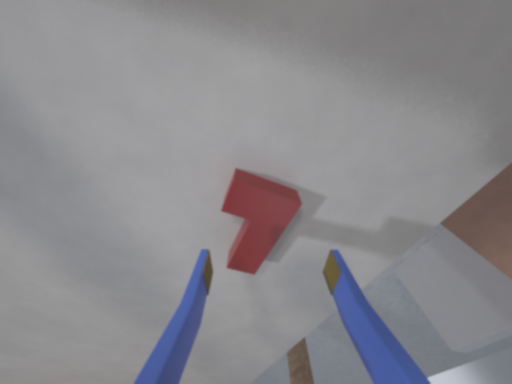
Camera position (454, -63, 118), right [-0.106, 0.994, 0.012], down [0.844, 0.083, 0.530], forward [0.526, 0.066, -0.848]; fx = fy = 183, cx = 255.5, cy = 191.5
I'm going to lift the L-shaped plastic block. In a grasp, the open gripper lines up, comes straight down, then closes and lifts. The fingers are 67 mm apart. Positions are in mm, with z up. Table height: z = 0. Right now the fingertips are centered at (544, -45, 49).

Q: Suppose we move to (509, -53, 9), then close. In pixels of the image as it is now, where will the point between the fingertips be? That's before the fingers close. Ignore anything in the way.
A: (259, 176)

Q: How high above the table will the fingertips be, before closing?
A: 9 mm

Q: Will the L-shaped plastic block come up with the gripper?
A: No
